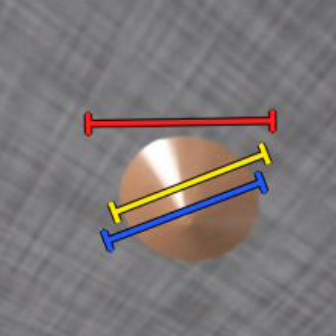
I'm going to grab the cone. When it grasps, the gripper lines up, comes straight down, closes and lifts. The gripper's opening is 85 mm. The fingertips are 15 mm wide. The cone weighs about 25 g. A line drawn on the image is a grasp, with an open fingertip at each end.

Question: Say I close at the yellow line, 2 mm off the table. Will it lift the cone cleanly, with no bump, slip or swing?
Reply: No.
